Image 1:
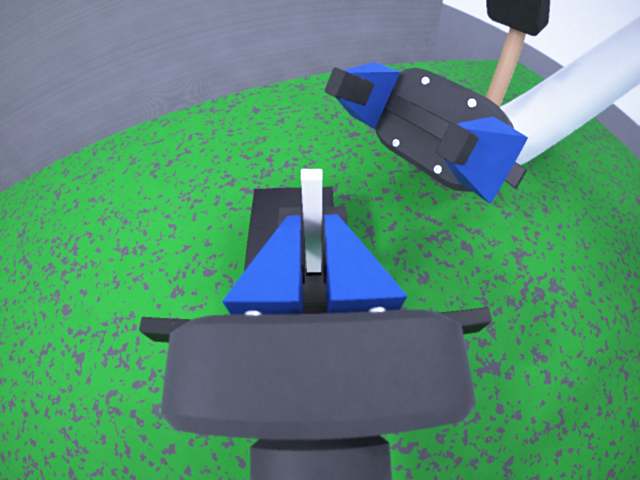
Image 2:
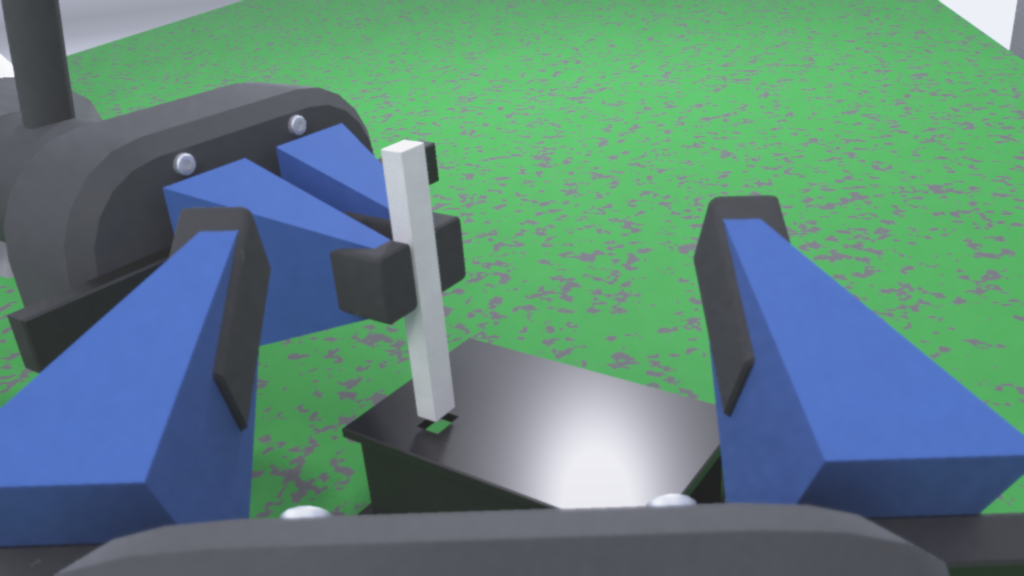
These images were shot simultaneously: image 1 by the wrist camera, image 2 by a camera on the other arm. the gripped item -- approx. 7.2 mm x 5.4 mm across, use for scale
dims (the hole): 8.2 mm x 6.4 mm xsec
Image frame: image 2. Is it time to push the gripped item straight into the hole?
Yes. It's lined up and straight, so slide it straight in.
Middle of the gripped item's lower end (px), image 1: x=313, y=267
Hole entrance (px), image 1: x=313, y=270
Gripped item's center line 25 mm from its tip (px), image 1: x=313, y=239
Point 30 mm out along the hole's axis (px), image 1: x=312, y=236
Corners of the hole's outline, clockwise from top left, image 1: x=305, y=265, x=321, y=264, x=321, y=275, x=306, y=275
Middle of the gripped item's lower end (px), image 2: x=436, y=411
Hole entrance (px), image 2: x=438, y=421
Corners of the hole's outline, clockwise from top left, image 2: x=416, y=426, x=438, y=409, x=459, y=416, x=437, y=433
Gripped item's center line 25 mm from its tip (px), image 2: x=424, y=316
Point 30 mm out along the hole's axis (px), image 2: x=423, y=307
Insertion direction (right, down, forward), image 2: [0.07, 0.90, 0.42]
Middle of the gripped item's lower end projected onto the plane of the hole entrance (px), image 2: x=437, y=421
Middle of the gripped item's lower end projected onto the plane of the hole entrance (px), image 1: x=314, y=270
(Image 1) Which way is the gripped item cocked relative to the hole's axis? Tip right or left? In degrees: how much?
0.0°
